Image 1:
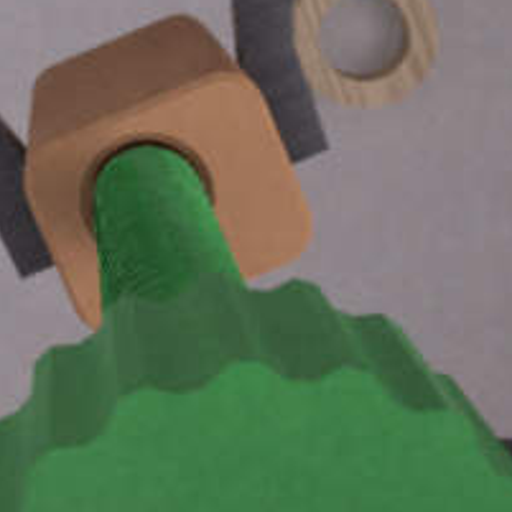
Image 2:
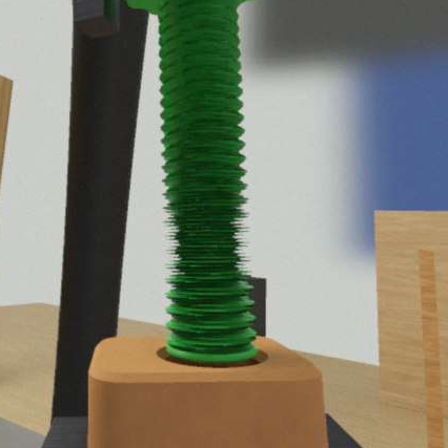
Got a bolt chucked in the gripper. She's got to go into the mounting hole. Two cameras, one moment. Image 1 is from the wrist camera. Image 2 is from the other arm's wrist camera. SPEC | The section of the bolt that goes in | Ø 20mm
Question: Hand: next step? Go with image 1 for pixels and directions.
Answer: It's lined up and straight, so push it straight in.
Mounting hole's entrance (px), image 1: (147,199)
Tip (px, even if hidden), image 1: (147,200)
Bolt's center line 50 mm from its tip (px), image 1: (180,328)
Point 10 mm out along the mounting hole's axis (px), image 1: (152,219)
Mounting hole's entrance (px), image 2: (211,353)
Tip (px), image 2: (211,352)
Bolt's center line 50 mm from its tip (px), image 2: (202,128)
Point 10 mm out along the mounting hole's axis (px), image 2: (209,305)
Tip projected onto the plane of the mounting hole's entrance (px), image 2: (211,353)
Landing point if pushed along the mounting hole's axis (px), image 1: (147,200)
